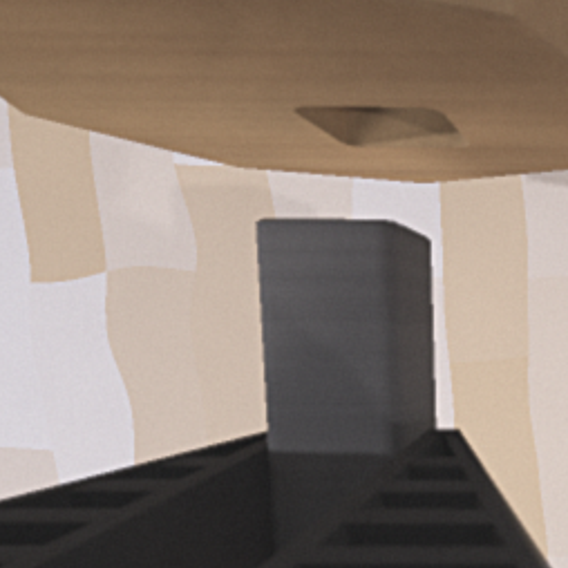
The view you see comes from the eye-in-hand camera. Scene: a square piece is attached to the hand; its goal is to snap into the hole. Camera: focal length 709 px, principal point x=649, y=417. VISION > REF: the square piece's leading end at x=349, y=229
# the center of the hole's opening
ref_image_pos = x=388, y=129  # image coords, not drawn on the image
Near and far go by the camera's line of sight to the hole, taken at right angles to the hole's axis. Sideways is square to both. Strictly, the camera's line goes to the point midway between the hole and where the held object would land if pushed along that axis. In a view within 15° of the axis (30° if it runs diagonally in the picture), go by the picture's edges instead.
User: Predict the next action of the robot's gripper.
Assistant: Shift the square piece 5 mm right and 2 mm to the near side. Then push it straight in.
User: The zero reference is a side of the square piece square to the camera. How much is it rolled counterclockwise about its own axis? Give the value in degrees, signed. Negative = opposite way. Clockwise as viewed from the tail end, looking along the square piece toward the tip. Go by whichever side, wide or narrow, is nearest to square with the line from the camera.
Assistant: 22
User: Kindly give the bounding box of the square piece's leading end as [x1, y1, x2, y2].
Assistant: [252, 218, 431, 238]
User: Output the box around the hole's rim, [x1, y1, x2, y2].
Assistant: [285, 106, 473, 148]
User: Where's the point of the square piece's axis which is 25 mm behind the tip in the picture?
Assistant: x=358, y=442
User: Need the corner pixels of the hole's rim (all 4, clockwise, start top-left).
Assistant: x=285, y=106, x=438, y=107, x=473, y=148, x=347, y=147
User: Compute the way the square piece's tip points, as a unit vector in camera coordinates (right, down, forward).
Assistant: [0.00, -0.99, -0.11]
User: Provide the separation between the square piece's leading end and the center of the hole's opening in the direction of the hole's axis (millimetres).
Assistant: 11 mm
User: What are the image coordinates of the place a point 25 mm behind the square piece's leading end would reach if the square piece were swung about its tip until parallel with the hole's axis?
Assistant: x=358, y=442
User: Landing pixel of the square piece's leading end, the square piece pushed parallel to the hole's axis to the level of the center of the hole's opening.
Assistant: x=345, y=130
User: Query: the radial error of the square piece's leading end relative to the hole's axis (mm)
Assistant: 5 mm
